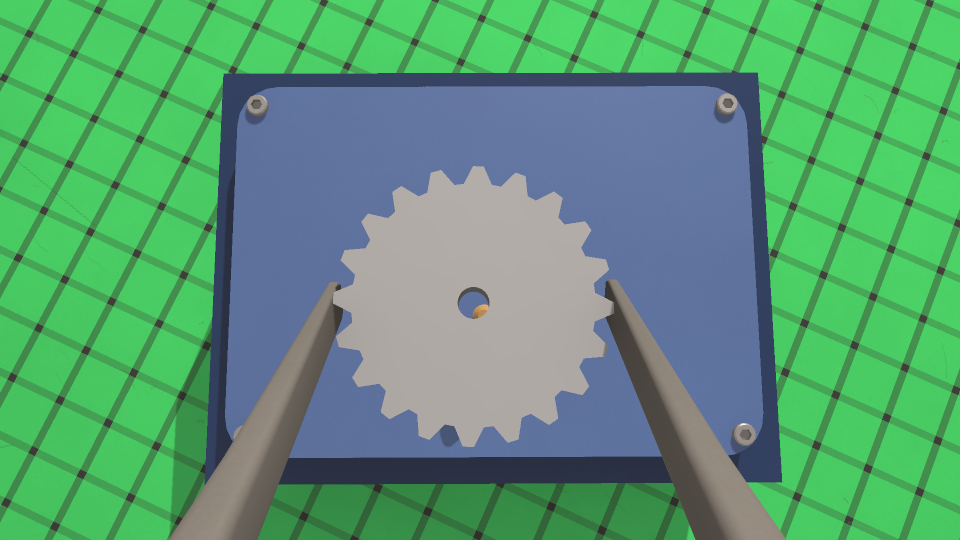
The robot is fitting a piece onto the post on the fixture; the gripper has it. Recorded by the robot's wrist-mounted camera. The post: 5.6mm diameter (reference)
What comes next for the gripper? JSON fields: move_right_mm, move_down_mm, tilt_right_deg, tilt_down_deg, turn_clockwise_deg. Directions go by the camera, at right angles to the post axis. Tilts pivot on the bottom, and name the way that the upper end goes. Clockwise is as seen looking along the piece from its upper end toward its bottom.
{"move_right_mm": 2.5, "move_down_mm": 0.6, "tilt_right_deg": 0, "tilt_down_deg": 0, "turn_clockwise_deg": 0}
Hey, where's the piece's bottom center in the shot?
(473, 306)
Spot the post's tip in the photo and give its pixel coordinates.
(484, 315)
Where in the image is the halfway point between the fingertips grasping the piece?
(473, 296)
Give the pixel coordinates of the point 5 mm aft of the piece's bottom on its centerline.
(473, 304)
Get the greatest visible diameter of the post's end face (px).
13
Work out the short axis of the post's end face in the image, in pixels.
12
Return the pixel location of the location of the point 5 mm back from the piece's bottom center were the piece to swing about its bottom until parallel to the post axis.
(473, 304)
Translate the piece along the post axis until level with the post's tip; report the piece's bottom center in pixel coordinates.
(473, 313)
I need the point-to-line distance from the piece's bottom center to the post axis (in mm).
3
